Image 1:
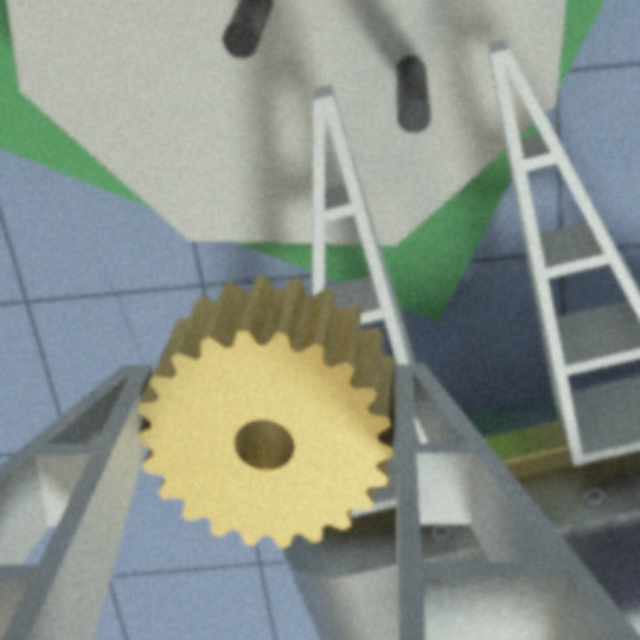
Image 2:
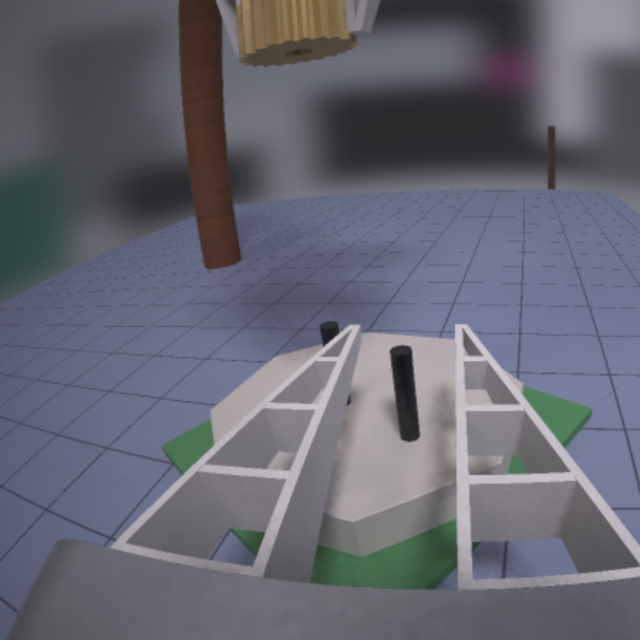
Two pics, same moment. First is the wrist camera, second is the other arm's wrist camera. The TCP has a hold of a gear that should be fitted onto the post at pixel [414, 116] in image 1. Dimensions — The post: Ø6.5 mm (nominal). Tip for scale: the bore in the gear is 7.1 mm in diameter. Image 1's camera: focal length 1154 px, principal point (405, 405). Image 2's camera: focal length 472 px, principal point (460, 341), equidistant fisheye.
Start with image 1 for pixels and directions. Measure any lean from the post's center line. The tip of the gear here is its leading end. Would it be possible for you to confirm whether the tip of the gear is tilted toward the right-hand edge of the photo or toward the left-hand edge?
It is tilted toward the right-hand edge.

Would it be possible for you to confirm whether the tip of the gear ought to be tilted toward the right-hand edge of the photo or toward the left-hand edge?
It ought to be tilted toward the left-hand edge.

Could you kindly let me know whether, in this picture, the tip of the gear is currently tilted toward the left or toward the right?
The tip is tilted toward the right.

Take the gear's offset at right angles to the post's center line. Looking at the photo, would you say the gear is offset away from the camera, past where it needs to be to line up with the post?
Yes

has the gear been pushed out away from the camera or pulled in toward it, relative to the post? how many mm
pushed out away from the camera, 8.8 mm

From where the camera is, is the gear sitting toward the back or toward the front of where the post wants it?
back

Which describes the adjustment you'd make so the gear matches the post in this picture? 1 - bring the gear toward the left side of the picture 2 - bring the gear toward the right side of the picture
2

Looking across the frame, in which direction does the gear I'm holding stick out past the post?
To the left.

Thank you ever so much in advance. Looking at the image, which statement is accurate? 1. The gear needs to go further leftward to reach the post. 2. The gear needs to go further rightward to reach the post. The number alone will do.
2
